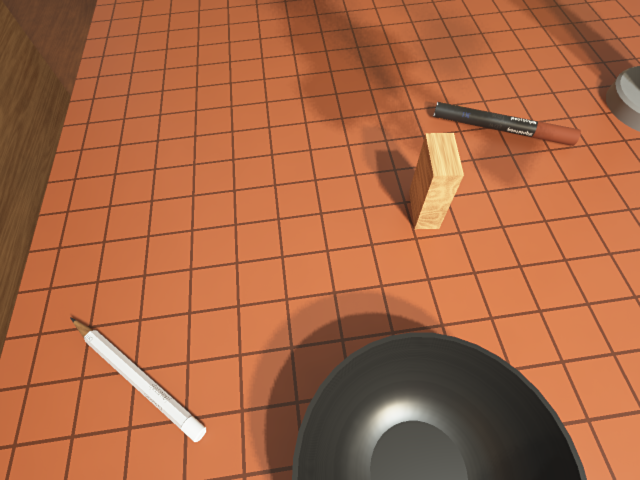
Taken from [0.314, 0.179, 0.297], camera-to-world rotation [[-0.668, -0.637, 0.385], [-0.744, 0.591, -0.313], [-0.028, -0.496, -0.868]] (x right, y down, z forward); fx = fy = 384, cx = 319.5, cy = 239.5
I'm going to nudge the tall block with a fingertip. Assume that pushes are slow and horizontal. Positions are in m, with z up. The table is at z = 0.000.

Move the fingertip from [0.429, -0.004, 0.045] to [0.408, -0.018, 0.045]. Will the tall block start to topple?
Yes
